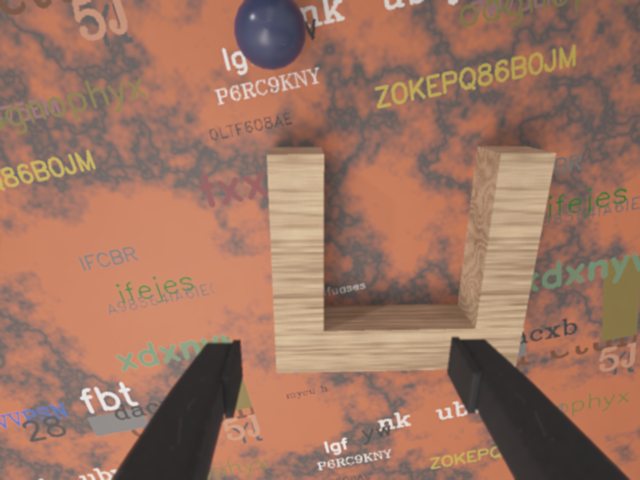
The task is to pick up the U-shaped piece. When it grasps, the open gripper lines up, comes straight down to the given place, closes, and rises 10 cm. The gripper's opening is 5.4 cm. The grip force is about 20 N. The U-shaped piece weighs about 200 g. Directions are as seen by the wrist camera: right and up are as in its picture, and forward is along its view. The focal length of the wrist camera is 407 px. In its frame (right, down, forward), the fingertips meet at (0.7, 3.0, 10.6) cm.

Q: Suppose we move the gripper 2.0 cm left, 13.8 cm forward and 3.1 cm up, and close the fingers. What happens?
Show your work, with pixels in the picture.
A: Open fingertips: (252, 238) and (342, 238)
Their height above the table: 1.4 cm
Way in: clear.
The fingers overlap it by 1.8 cm from their tips.
Width at the pads: 2.9 cm
Once gripped, the pads press on it head-on.
Weight: about 200 g
Center of mass: (397, 282), 6.8 cm horizontally from the middle of where it's gripped
The pads can hold that.
Answer: It's held firmly, and lifts cleanly.

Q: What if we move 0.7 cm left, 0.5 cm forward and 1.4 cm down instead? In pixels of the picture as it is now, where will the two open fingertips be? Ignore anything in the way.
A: (219, 401) and (415, 397)

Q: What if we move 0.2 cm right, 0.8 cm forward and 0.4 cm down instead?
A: (254, 363) and (446, 360)
